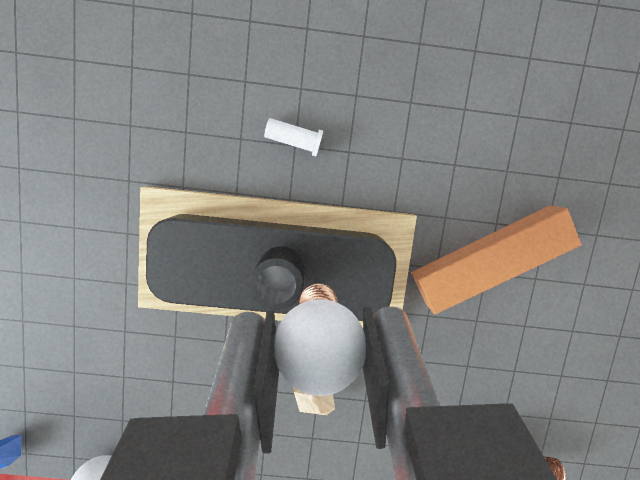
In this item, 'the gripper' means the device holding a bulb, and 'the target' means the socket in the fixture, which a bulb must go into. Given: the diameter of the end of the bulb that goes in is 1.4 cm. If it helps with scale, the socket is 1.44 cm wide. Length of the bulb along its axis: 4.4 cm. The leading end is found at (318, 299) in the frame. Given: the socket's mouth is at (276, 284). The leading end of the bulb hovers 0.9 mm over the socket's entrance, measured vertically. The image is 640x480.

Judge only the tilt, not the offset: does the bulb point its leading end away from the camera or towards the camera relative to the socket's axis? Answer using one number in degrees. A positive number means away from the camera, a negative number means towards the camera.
-6.6
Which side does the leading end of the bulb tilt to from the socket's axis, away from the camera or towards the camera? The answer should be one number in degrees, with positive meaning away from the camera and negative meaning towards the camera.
-6.6
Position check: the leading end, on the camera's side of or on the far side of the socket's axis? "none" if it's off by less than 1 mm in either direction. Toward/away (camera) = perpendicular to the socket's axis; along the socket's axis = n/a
Far side
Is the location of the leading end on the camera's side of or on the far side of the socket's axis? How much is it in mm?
3.5 mm to the far side
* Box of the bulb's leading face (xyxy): [300, 283, 336, 316]
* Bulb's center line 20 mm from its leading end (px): (319, 327)
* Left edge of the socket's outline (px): (257, 282)
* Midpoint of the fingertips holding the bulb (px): (319, 337)
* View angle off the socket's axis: 18.1°
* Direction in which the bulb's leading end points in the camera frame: [-0.02, -0.30, 0.95]
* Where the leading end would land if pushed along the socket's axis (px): (318, 299)
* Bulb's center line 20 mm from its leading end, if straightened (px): (319, 320)
